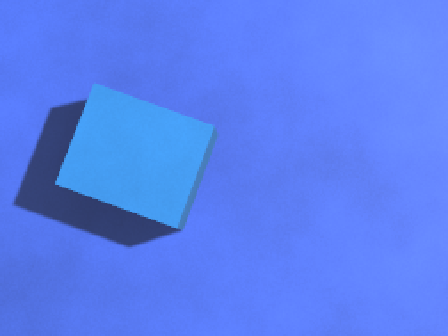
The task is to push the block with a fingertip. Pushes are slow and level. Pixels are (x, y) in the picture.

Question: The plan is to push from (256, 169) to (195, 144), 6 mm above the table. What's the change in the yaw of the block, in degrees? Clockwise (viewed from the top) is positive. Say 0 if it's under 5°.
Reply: -9
